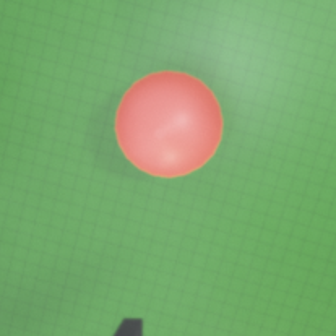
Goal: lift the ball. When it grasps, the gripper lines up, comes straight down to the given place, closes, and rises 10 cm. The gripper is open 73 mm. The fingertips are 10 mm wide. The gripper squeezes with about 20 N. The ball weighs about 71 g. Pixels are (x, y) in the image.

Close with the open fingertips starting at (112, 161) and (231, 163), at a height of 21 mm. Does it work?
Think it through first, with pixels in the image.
Way in: clear.
The fingers overlap it by 32 mm from their tips.
They meet a corner or a slope.
That's too steep for friction to hold.
Answer: No.
